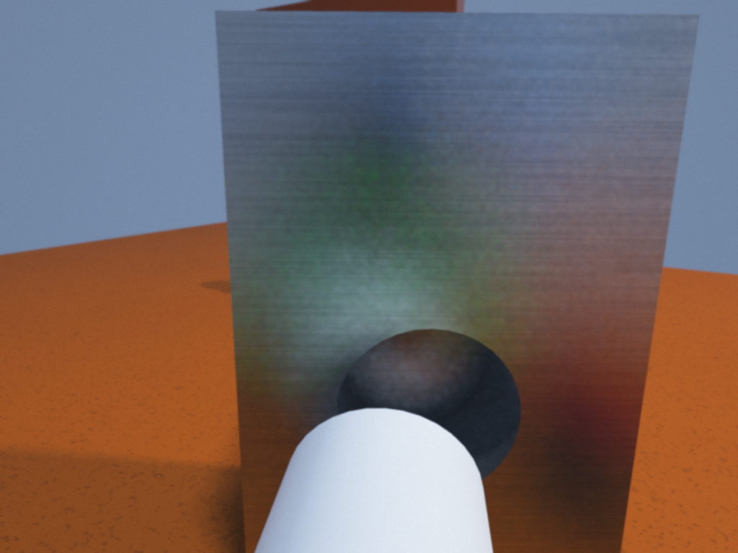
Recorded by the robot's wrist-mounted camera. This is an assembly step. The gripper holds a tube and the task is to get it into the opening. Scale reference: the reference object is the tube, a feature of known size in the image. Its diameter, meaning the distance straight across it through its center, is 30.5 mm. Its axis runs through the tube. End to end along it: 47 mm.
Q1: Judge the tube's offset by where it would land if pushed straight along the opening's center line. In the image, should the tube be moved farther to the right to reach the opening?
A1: Yes
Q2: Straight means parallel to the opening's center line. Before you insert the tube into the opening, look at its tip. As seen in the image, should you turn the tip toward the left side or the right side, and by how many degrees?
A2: The left side, 6 degrees
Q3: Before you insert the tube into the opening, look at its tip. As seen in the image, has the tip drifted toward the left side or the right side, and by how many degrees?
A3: The right side, 6 degrees
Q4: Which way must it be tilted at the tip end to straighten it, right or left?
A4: left
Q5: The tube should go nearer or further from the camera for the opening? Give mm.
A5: Nearer, 4.6 mm.
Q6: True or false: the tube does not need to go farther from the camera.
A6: True
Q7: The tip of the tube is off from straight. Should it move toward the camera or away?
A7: away
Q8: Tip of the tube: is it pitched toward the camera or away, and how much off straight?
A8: Toward, 4°
